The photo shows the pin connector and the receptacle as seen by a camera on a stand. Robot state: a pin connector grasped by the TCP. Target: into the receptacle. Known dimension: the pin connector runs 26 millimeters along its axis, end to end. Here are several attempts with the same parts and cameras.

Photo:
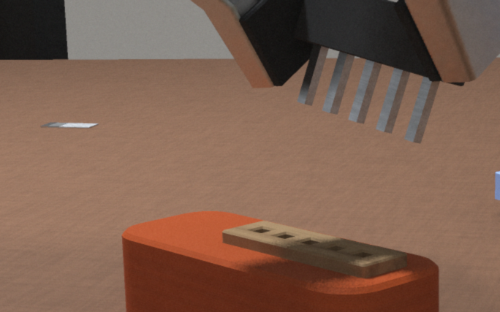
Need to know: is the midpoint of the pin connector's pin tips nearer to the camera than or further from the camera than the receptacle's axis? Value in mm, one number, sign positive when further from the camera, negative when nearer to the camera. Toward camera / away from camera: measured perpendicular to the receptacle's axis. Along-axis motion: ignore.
-9.1
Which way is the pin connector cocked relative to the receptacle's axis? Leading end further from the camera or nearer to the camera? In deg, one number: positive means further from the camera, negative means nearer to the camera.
-5
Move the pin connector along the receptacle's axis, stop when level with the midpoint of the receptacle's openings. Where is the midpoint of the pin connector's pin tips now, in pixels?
[358, 250]

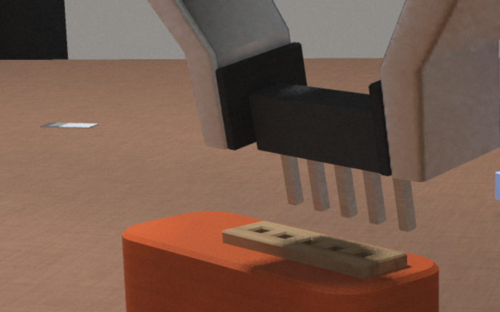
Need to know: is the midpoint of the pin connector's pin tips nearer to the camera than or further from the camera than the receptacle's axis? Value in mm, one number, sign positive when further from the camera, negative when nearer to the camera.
-16.0
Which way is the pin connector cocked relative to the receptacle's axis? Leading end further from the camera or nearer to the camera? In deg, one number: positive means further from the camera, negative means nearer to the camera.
+8
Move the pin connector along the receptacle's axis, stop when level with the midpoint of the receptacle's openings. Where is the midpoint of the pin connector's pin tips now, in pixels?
[350, 259]
